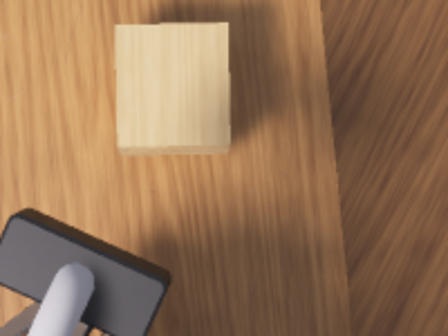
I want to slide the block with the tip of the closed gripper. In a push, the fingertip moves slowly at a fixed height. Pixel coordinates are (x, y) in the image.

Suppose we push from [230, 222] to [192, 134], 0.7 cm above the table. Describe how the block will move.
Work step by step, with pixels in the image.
In the image, it goes mostly up.
The center of mass is at [173, 91].
The push's line passes through the center of mass.
Pushing up, through the center of mass, slides it with almost no turn.
Answer: It slides along with almost no turn.
